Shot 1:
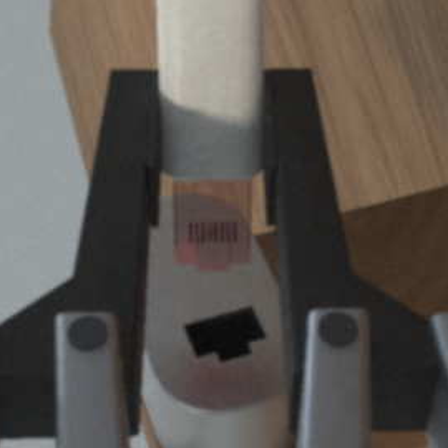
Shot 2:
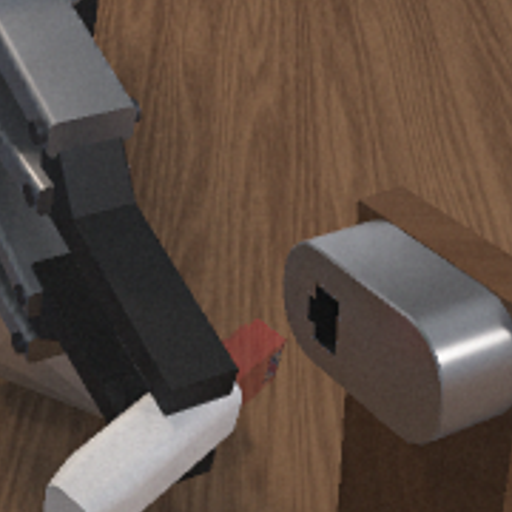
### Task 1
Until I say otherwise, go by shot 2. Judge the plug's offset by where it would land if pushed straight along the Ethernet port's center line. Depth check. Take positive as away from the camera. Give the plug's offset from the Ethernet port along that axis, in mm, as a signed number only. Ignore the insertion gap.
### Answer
-3.1

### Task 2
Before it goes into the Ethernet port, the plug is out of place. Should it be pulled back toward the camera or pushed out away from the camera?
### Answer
Pushed out

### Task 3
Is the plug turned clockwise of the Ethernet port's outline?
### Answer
Yes.

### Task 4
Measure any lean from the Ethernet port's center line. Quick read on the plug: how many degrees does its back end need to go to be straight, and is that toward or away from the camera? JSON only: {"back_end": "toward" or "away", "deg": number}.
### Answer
{"back_end": "away", "deg": 11}

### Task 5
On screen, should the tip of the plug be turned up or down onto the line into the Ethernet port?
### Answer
down

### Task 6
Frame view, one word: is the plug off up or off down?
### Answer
down

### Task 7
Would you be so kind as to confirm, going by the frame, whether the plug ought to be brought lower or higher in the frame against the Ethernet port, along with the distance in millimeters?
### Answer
Higher, 1.5 mm
